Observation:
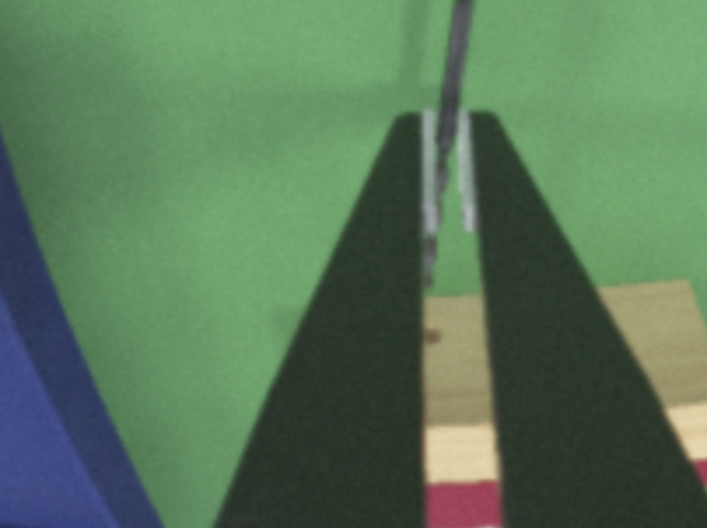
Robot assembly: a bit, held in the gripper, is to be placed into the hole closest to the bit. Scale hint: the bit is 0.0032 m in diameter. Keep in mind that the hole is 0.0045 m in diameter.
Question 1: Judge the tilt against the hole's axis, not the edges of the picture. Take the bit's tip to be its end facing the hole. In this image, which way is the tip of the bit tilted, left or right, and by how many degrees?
Left, 9 degrees
